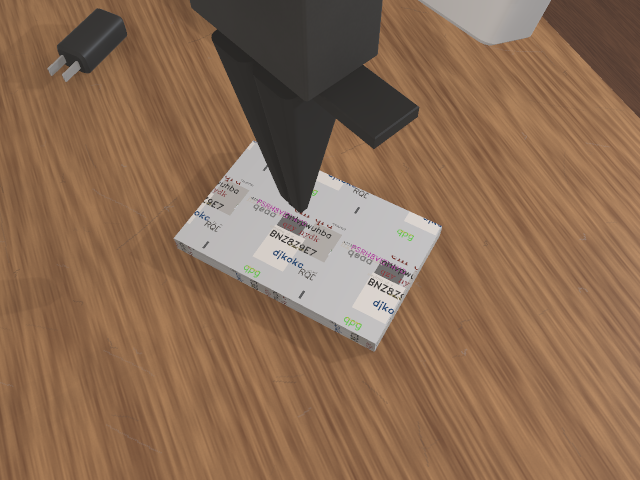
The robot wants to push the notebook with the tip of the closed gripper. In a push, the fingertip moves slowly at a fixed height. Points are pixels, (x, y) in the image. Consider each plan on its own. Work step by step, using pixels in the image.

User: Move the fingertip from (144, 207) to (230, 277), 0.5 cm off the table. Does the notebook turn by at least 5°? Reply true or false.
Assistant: Center of mass: (308, 237)
Looking along the push, its line passes 4.9 cm right of the center of mass.
Pushing on the right turns it counterclockwise.
Answer: true

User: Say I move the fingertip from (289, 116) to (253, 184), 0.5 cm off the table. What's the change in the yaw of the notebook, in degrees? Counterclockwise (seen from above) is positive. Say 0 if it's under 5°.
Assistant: Center of mass: (308, 237)
Looking along the push, its line passes 4.6 cm right of the center of mass.
Pushing on the right turns it counterclockwise.
Answer: 17

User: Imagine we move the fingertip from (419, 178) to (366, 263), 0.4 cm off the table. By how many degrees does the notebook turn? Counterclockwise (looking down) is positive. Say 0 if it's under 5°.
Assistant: Center of mass: (308, 237)
Looking along the push, its line passes 3.8 cm left of the center of mass.
Pushing on the left turns it clockwise.
Answer: -26

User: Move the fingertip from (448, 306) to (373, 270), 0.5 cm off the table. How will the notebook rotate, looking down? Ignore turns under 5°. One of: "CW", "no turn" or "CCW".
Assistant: Center of mass: (308, 237)
The line of the push goes through the center of mass.
That leaves almost no lever to turn it.
Answer: no turn

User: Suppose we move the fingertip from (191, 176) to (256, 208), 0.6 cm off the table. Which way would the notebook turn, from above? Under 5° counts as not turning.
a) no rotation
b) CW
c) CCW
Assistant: Center of mass: (308, 237)
Looking along the push, its line passes 0.2 cm left of the center of mass.
That leaves almost no lever to turn it.
Answer: a

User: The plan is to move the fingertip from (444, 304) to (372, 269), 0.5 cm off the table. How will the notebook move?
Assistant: Center of mass: (308, 237)
The line of the push goes through the center of mass.
That leaves almost no lever to turn it.
Answer: It slides along with almost no turn.
